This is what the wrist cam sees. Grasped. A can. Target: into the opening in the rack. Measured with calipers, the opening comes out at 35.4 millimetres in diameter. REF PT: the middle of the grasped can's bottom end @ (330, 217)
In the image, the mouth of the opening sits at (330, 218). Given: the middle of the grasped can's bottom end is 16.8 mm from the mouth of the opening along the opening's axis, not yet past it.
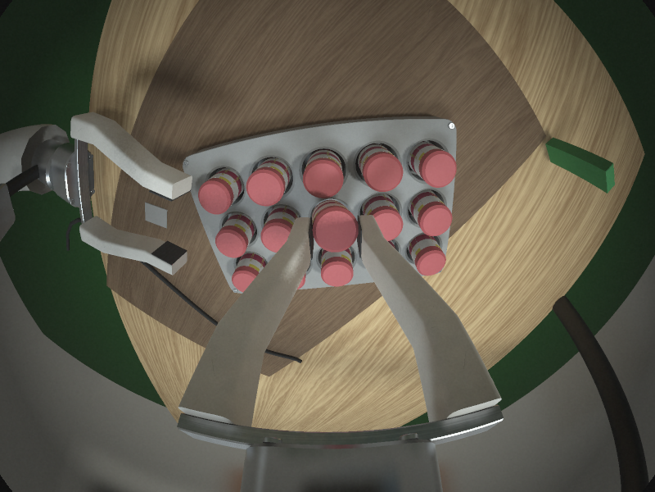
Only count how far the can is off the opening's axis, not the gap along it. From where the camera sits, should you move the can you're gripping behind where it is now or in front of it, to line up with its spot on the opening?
Behind
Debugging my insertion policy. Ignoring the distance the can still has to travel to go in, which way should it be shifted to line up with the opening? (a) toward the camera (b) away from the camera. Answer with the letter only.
b
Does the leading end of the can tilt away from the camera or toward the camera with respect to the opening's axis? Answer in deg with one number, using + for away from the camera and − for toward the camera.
16
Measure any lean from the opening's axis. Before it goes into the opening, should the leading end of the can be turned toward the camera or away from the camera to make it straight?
toward
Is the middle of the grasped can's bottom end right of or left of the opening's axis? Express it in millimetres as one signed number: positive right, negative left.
0
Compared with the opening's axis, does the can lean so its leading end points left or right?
left
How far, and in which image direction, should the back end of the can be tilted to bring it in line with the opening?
5° to the left
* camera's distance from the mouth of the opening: 21.4 cm
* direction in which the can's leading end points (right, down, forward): [-0.07, -0.29, 0.95]
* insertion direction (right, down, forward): [0.01, -0.55, 0.84]
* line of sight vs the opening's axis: 27°
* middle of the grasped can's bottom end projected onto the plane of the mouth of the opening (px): (330, 208)
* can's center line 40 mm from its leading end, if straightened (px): (330, 245)
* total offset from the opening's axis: 9 mm
